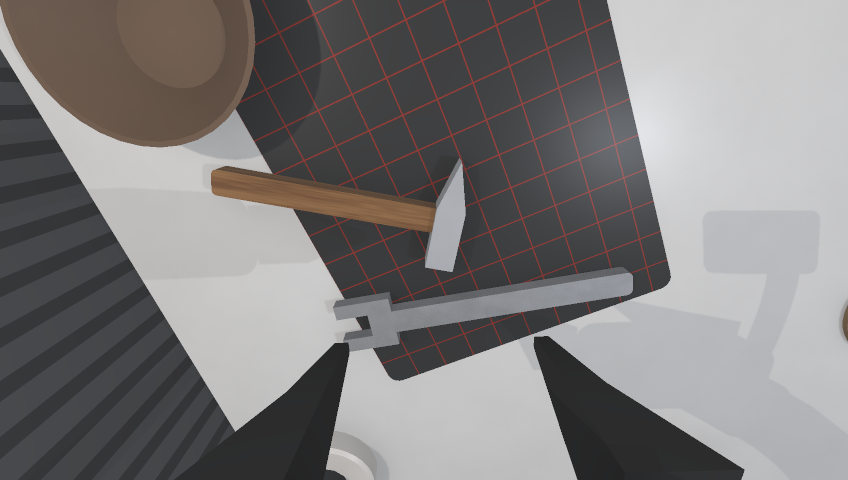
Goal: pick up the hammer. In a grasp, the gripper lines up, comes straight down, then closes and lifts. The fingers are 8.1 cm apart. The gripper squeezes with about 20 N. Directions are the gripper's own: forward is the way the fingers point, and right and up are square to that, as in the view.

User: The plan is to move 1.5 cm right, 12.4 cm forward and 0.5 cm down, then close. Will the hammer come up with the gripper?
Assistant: Yes.
